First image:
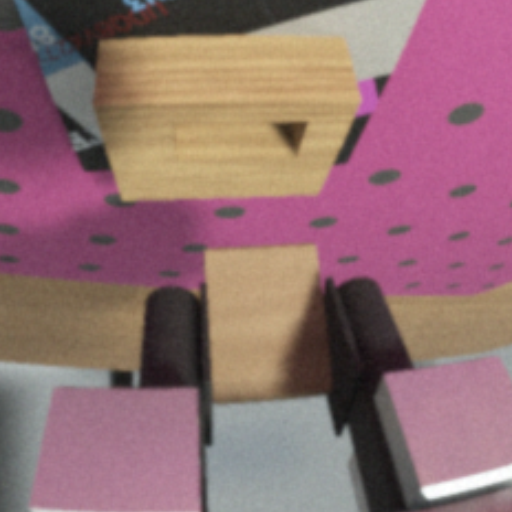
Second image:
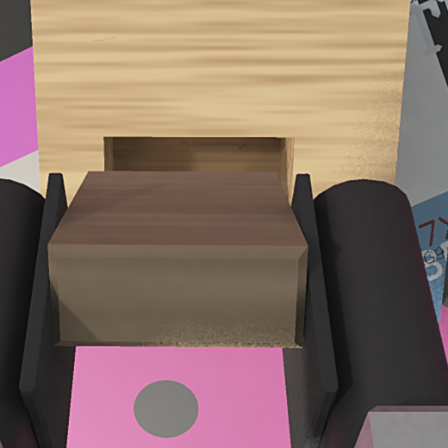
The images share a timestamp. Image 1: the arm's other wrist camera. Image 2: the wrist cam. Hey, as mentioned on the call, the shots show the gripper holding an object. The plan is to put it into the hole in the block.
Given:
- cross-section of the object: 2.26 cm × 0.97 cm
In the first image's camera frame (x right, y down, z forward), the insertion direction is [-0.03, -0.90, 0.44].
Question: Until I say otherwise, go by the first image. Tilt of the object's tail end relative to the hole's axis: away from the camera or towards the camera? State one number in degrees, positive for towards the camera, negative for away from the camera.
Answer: 0

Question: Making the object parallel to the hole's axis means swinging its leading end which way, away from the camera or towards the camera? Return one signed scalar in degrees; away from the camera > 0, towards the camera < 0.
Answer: 0

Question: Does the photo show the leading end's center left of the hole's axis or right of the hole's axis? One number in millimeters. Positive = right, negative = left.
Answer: 2

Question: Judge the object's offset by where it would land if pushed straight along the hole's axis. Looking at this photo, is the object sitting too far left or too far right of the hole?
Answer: It's sitting too far right.

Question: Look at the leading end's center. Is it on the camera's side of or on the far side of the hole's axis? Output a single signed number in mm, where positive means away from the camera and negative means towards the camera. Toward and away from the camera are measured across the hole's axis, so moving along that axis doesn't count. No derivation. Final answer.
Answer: 4

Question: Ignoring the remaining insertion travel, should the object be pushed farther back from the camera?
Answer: No.

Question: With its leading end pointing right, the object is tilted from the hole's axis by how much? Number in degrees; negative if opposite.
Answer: -1

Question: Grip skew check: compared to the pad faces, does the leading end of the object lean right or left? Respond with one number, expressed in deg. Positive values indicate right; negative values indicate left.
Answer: -1

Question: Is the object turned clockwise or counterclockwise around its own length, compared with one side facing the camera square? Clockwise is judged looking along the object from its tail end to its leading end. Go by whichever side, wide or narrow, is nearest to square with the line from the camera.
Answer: Clockwise

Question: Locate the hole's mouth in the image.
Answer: [239, 142]

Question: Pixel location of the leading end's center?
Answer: [258, 251]

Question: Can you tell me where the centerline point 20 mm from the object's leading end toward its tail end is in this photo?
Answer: [266, 346]

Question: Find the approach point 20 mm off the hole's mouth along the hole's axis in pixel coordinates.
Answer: [245, 225]

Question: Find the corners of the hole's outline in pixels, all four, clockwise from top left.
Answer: [173, 124], [308, 121], [296, 158], [176, 161]

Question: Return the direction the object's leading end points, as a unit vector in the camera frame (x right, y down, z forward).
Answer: [-0.04, -0.90, 0.44]

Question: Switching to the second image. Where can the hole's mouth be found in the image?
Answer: [198, 188]

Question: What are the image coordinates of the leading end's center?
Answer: [182, 208]

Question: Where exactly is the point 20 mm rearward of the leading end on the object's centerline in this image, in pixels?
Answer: [179, 260]

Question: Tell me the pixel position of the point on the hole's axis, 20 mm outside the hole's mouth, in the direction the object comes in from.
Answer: [201, 225]

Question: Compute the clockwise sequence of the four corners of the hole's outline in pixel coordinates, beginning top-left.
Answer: [103, 136], [294, 137], [289, 237], [106, 237]

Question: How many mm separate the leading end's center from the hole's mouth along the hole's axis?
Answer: 25 mm

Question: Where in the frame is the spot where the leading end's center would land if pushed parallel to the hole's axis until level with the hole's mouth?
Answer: [181, 165]

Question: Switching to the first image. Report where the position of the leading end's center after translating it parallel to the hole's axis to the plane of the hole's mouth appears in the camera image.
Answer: [249, 150]

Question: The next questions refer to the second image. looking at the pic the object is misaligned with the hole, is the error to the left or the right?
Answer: to the left

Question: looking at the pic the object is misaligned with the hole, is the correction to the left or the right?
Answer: to the right
